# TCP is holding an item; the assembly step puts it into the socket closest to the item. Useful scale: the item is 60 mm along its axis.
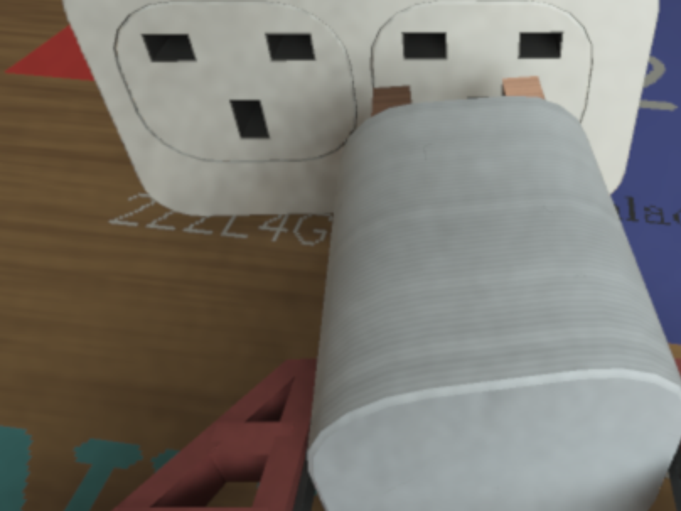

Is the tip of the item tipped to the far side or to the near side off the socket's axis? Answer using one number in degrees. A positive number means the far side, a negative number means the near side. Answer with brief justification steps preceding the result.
If it were straight, the item would be seen about 39° from end-on
It's seen about 40° from end-on
Its rear end leans 40 - 39 = 1° to the far side, so its tip points to the near side
So: -1
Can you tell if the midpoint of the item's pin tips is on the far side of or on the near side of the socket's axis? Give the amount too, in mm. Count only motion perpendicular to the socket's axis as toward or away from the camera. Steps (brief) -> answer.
Tip at (458, 131), socket at (482, 86)
Gap along the axis ≈ 13.0 mm
Pushed straight in, it lands at (458, 90)
Its miss has a component of 2.7 px to the far side
Scale that way ≈ 4.09 px/mm
Offset = 2.7 / 4.09 = 0.7 mm
So: 0.7 mm to the far side
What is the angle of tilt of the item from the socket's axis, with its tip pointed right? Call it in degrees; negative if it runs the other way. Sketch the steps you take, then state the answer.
Tip at (458, 131)
50 mm back along its center line: (492, 400)
If it were straight, that would be at (461, 401)
The difference has a component of 30.8 px right
At about 8.51 px/mm, that's 30.8 / 8.51 = 3.6 mm
Its rear end leans asin(3.6 / 50) = 4° that way, so its tip points left
So: -4
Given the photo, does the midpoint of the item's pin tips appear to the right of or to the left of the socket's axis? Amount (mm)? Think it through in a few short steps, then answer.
Tip at (458, 131), socket at (482, 86)
Gap along the axis ≈ 13.0 mm
Pushed straight in, it lands at (458, 90)
Its miss has a component of 24.4 px left
Scale that way ≈ 5.0 px/mm
Offset = 24.4 / 5.0 = 4.9 mm
So: 4.9 mm left
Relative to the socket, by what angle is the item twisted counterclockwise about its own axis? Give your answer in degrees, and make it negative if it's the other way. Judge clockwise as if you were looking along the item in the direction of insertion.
1
